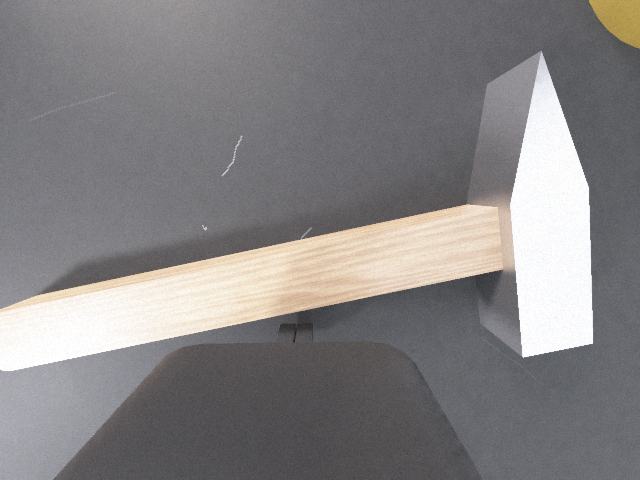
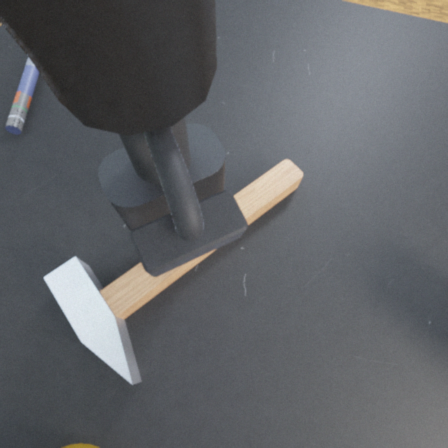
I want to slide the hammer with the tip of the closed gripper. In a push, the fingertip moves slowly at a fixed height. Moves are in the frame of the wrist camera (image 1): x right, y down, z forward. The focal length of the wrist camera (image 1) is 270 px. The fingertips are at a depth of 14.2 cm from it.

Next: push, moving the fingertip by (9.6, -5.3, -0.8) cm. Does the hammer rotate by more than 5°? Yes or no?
Yes

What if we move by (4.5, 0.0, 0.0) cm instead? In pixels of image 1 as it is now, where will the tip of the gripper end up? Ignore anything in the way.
(383, 334)

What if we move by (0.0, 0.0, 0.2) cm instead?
(297, 332)

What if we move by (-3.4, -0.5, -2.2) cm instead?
(216, 340)
